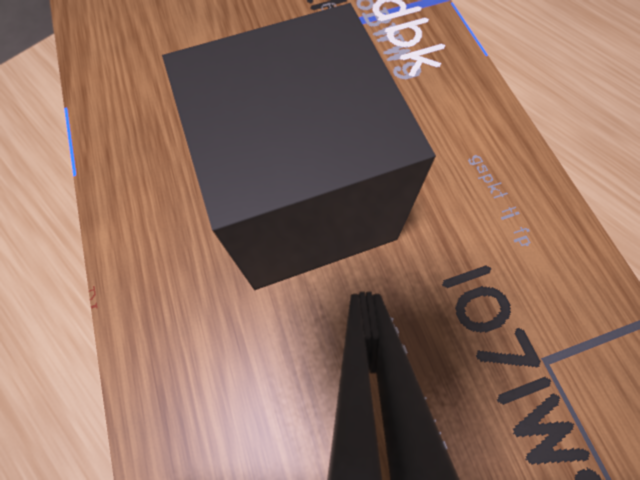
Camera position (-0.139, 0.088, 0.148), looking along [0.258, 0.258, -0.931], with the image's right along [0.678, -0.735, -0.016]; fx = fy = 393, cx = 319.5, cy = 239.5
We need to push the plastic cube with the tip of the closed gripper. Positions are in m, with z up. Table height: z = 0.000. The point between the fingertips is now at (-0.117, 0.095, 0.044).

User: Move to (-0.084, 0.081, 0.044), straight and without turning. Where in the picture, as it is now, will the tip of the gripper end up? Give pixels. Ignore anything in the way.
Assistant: (478, 256)

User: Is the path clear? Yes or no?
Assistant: Yes
